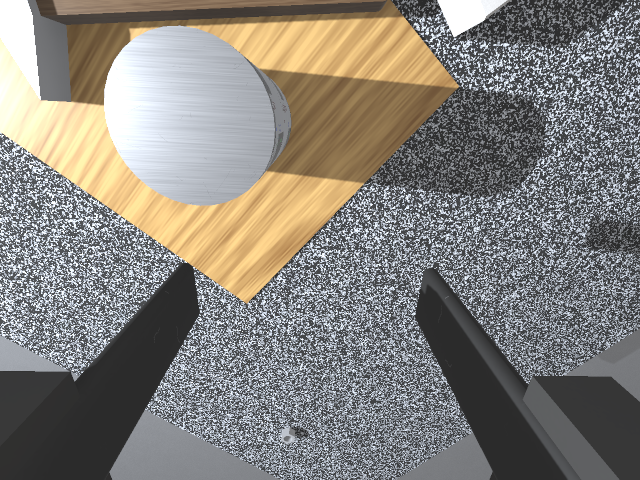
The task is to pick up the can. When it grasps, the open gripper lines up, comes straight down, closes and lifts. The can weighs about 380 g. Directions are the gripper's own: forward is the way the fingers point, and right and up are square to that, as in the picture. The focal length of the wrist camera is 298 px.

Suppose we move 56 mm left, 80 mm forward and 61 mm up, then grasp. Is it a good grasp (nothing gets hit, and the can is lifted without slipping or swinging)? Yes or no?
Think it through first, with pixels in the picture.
Open fingertips: (131, 110) and (288, 116)
Their height above the table: 76 mm
Way in: clear.
The fingers overlap it by 34 mm from their tips.
Width at the pads: 73 mm
Once gripped, the pads press on it head-on.
Weight: about 380 g
Center of mass: (225, 122), 5 mm horizontally from the middle of where it's gripped
The pads can hold that.
Answer: Yes

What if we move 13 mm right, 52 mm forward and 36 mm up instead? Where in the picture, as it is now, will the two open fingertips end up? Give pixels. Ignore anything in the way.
(252, 170) and (421, 175)

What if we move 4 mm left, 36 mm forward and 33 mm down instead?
(221, 307) and (379, 310)
